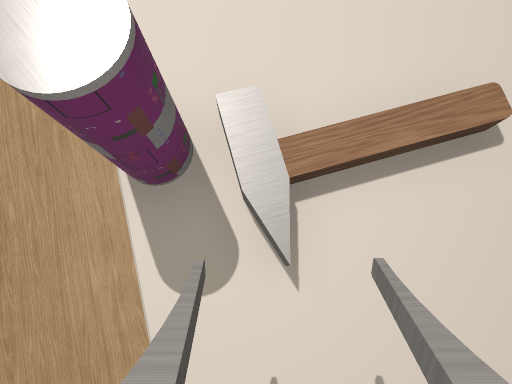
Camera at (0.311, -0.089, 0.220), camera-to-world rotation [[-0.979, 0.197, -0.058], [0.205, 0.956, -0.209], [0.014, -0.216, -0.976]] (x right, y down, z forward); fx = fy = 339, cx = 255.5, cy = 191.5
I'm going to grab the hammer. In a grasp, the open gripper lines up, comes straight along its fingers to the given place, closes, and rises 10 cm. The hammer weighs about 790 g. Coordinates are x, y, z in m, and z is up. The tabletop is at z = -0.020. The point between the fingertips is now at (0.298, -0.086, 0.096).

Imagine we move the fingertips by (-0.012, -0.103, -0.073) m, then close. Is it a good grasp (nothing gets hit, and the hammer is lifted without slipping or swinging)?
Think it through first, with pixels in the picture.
Open fingertips: (210, 100) and (304, 100)
Their height above the table: 0.043 m
Way in: clear.
Between the pads: nothing. They close 0.012 m short of it.
Answer: No
